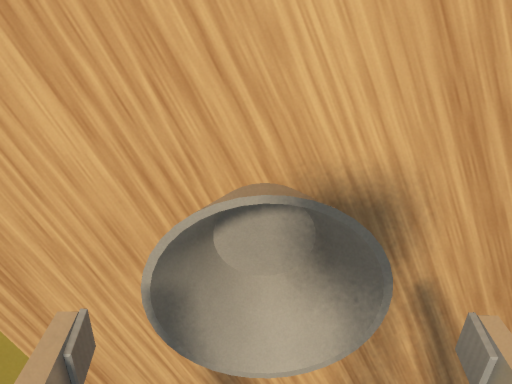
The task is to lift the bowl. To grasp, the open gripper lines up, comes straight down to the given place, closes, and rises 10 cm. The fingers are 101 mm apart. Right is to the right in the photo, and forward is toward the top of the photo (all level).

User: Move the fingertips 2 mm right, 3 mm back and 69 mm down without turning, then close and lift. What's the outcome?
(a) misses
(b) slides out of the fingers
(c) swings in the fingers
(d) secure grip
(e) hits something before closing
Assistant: d
